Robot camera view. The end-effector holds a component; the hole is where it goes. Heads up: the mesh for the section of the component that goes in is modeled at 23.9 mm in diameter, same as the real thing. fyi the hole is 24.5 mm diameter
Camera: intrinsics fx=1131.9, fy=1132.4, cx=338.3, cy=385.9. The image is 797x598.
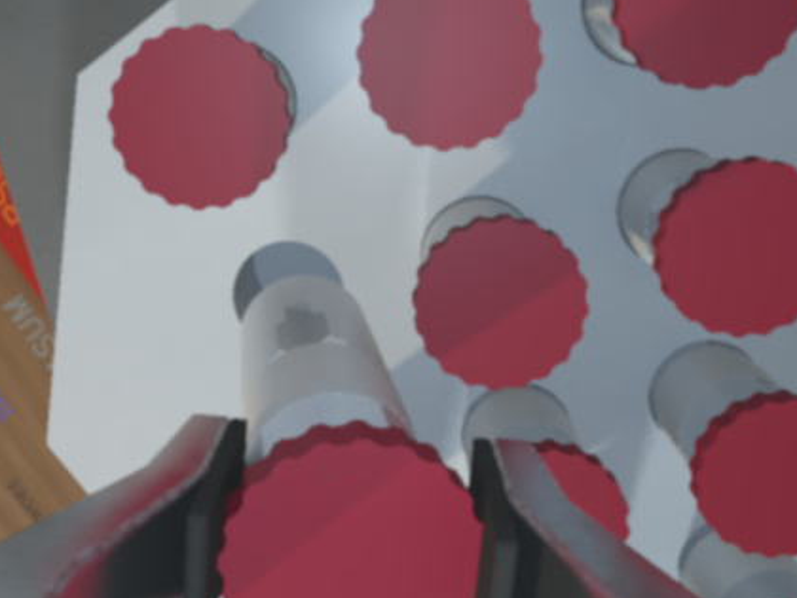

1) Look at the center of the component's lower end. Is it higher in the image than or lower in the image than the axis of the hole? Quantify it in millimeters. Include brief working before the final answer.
Tip at (304, 336), hole at (288, 296)
Gap along the axis ≈ 34.6 mm
Pushed straight in, it lands at (315, 296)
Its miss has a component of 0.4 px toward the top of the picture
Scale that way ≈ 4.53 px/mm
Offset = 0.4 / 4.53 = 0.1 mm
=> Higher, 0.1 mm
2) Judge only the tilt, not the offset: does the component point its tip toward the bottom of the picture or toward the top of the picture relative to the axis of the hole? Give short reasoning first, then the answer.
Tip at (304, 336)
50 mm back along its center line: (324, 430)
If it were straight, that would be at (278, 421)
The difference has a component of 9.4 px toward the bottom of the picture
At about 6.53 px/mm, that's 9.4 / 6.53 = 1.4 mm
Its back end leans asin(1.4 / 50) = 2° that way, so its tip points toward the top of the picture
=> Up
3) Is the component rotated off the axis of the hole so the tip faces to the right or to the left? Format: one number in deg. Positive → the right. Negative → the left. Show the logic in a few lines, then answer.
Tip at (304, 336)
50 mm back along its center line: (324, 430)
If it were straight, that would be at (278, 421)
The difference has a component of 45.2 px to the right
At about 6.87 px/mm, that's 45.2 / 6.87 = 6.6 mm
Its back end leans asin(6.6 / 50) = 8° that way, so its tip points to the left
=> -8
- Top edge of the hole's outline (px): (287, 240)
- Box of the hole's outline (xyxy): [232, 240, 344, 350]
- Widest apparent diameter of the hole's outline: 113 px
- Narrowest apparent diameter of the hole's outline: 109 px
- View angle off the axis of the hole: 13°
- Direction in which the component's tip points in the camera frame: [-0.09, -0.32, 0.94]
